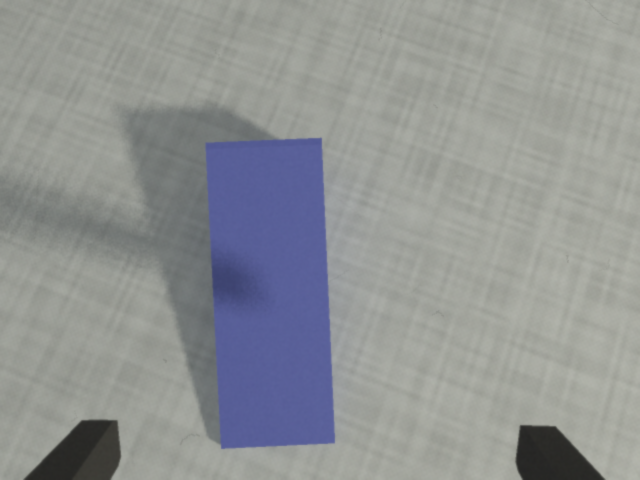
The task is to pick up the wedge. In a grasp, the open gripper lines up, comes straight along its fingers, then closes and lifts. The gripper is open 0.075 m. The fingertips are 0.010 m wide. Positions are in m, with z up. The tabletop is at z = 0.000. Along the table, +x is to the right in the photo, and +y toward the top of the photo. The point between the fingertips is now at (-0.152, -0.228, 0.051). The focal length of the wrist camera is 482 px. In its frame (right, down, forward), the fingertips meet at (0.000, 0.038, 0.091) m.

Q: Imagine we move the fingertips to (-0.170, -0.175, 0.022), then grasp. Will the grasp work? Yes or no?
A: No

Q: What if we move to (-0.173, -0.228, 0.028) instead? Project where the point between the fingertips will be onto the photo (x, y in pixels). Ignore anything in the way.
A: (227, 419)
